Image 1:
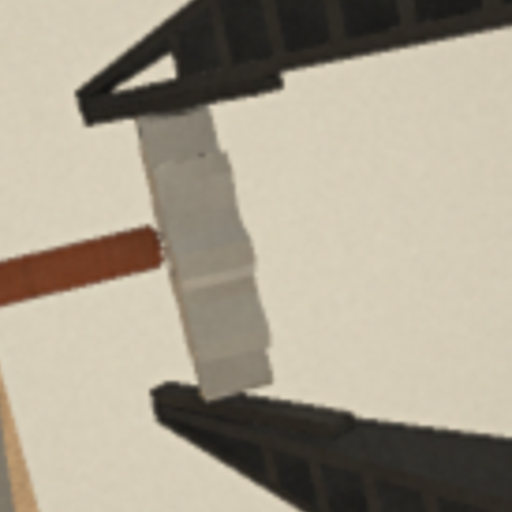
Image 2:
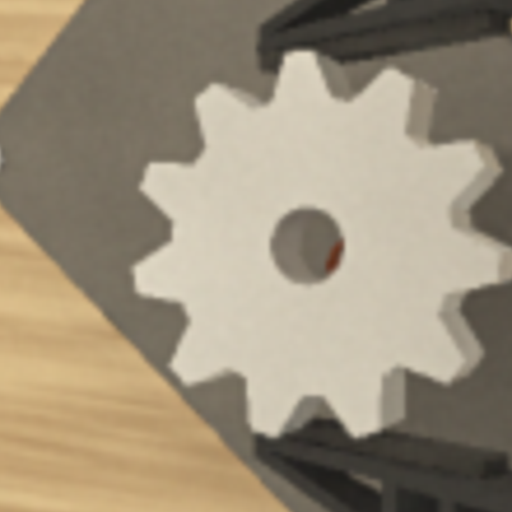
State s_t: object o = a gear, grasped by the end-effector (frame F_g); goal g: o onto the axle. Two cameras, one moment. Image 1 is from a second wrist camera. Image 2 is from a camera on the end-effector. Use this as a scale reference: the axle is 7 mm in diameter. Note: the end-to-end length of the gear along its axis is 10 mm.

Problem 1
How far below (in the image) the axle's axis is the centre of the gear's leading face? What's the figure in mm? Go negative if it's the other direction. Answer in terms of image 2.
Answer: -2.5
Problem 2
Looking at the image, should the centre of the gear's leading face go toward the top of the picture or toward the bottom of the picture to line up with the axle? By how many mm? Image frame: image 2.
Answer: 2.5 mm down
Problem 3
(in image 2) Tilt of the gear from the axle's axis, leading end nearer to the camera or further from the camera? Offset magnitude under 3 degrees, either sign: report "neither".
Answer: neither
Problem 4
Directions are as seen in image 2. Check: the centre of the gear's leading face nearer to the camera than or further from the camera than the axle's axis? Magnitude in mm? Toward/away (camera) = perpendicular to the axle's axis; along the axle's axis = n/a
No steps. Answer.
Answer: 1.6 mm further
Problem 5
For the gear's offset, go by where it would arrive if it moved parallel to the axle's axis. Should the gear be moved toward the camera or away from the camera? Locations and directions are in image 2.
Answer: toward the camera
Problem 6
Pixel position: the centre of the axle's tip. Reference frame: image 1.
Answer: (160, 245)
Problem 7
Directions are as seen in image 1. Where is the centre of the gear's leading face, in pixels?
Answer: (168, 257)
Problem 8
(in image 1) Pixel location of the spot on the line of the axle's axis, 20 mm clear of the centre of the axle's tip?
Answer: (287, 214)
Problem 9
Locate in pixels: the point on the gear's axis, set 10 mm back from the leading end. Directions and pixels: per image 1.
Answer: (231, 241)
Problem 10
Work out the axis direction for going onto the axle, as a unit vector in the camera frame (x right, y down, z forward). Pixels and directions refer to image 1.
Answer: [-0.97, 0.24, -0.04]
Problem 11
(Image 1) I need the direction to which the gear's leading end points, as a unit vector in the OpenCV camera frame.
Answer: [-0.97, 0.24, -0.04]
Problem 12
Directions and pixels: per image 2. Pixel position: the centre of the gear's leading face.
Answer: (335, 246)
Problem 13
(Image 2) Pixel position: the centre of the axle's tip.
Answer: (349, 265)
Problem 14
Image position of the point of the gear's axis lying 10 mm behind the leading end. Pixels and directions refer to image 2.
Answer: (307, 246)
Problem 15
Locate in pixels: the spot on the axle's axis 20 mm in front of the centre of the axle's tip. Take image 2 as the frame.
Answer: (293, 267)
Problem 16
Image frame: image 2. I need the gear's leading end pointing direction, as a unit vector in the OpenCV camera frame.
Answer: [0.33, 0.01, 0.94]
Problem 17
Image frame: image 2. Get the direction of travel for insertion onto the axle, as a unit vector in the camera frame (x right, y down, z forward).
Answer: [0.33, 0.01, 0.94]
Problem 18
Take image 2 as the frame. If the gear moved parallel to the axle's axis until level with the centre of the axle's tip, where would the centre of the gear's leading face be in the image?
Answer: (337, 246)
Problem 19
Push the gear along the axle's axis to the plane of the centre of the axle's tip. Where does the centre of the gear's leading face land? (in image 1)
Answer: (163, 258)
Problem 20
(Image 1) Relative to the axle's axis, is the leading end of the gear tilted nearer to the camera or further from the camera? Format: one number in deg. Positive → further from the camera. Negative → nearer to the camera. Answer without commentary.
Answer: 0
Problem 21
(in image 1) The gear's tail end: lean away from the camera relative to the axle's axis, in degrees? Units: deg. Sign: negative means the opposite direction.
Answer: 0
